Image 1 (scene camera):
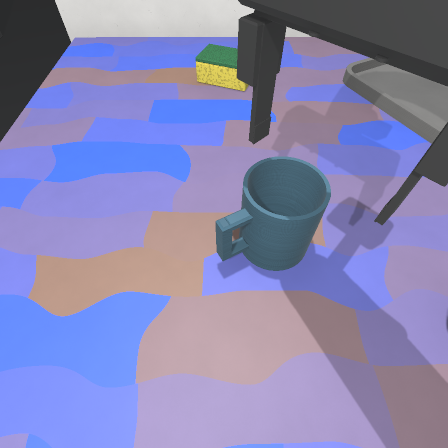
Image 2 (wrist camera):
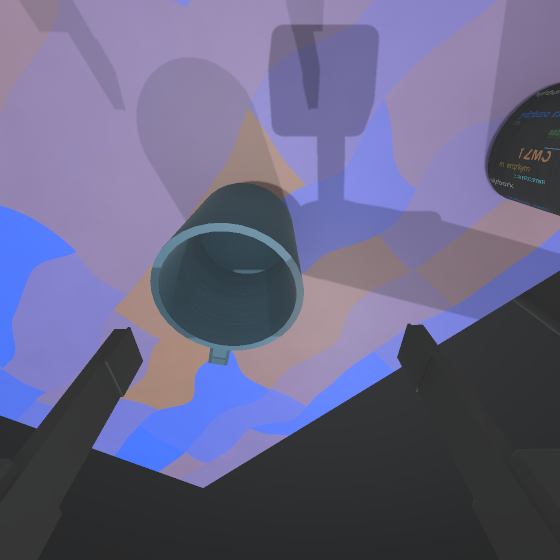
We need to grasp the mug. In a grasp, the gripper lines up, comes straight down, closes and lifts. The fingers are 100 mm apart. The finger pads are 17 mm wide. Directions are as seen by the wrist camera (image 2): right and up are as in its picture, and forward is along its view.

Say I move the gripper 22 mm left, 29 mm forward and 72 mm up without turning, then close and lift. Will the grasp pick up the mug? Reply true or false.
false
